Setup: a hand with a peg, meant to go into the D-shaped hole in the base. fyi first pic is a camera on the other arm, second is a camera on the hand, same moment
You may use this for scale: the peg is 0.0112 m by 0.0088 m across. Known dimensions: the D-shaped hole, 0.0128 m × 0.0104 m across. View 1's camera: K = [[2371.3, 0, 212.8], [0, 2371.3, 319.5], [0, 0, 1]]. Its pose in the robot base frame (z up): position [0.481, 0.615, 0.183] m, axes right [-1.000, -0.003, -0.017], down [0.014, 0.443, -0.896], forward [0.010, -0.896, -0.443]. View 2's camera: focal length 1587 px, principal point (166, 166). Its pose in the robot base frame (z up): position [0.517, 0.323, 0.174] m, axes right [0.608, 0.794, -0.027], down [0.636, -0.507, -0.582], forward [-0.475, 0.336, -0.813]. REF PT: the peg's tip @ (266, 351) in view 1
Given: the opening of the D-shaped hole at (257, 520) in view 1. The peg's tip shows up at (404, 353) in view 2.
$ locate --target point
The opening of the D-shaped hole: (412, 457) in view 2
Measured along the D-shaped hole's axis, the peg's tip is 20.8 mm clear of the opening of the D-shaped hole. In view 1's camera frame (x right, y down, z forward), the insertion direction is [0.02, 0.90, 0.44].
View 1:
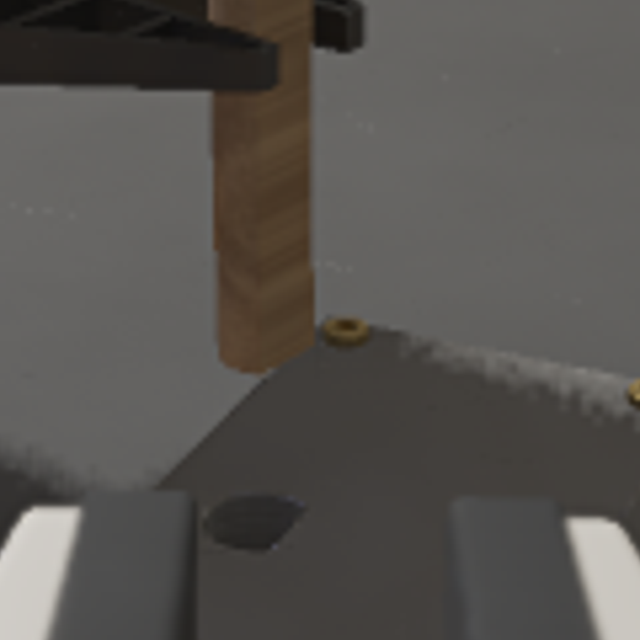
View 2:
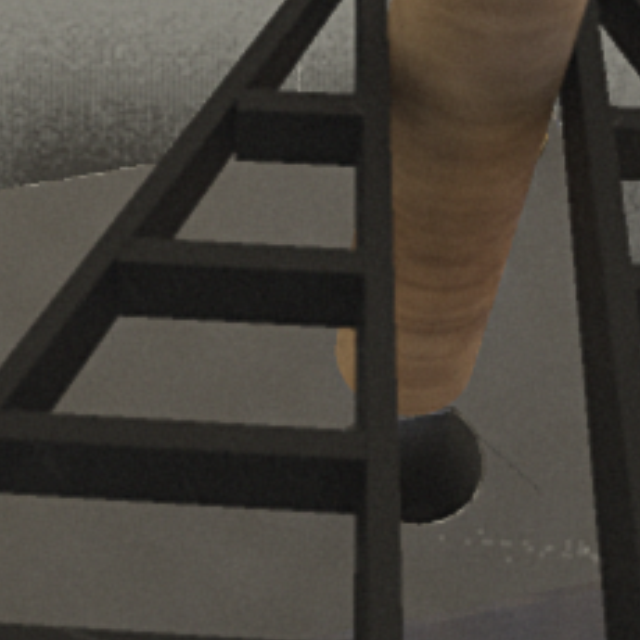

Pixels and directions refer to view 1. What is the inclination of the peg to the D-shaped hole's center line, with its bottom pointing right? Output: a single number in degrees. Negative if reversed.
+1
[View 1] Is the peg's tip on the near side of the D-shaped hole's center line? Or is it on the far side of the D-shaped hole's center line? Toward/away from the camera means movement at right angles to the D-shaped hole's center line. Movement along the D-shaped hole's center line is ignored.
Far side
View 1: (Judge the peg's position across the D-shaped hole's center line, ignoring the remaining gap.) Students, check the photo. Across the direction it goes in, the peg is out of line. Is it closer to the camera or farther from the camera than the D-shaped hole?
Farther
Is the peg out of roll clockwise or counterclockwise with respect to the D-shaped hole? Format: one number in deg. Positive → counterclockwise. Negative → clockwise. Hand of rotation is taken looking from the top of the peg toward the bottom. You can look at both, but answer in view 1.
-15
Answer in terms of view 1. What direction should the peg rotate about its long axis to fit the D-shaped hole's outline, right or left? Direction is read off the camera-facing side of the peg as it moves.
Right
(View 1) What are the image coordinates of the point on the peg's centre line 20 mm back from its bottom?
(263, 191)
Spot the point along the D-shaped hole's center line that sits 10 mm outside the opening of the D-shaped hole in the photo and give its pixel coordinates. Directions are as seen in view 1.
(257, 445)
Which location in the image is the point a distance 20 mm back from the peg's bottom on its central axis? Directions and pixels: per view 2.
(436, 216)
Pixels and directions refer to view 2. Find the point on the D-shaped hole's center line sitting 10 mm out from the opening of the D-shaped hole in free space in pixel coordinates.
(424, 407)
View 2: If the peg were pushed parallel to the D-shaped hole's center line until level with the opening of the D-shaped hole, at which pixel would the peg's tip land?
(382, 463)
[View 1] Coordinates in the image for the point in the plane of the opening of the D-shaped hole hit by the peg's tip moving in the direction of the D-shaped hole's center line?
(267, 509)
